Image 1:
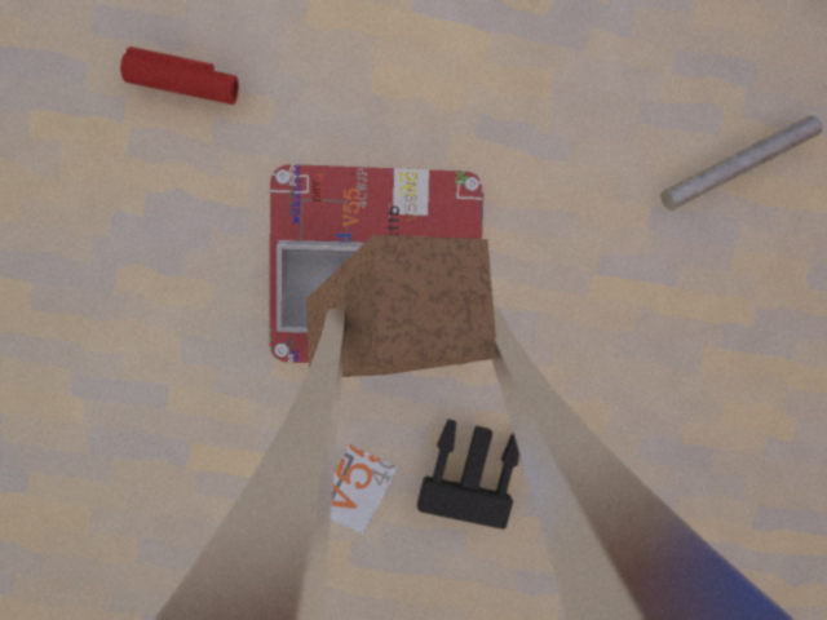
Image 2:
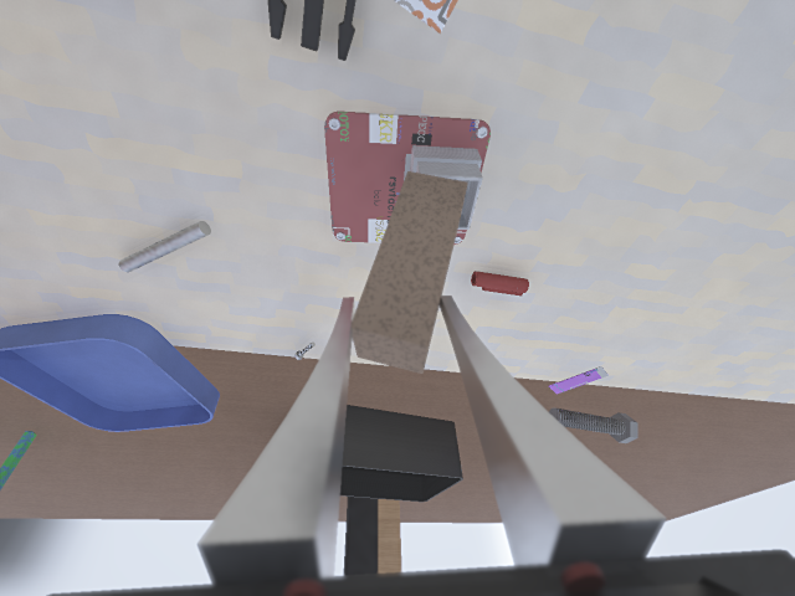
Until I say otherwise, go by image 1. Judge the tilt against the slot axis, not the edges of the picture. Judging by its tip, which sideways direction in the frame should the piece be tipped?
Right
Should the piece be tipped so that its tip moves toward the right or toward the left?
Its tip should move toward the right.
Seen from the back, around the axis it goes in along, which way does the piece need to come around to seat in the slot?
Clockwise
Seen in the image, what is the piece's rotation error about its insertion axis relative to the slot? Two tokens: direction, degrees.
anticlockwise 2
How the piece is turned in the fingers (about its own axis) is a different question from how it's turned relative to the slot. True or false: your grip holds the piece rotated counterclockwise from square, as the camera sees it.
True
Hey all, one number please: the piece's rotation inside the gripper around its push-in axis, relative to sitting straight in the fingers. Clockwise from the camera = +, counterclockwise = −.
-2°
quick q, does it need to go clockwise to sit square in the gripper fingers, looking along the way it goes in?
yes
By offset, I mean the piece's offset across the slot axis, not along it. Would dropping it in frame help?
No
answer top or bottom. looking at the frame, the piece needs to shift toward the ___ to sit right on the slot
top
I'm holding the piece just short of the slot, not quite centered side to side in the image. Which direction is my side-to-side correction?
Leftward.
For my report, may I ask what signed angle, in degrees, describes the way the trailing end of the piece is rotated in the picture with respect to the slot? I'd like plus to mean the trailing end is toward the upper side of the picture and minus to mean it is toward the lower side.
+13°
